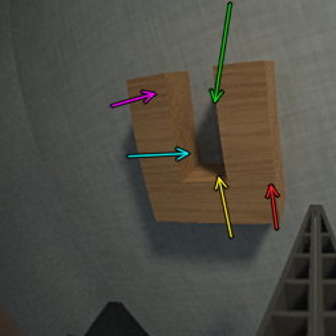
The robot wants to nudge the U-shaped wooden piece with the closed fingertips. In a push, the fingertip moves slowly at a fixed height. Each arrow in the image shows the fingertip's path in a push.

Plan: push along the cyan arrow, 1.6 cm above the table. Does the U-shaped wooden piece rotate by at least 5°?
No.
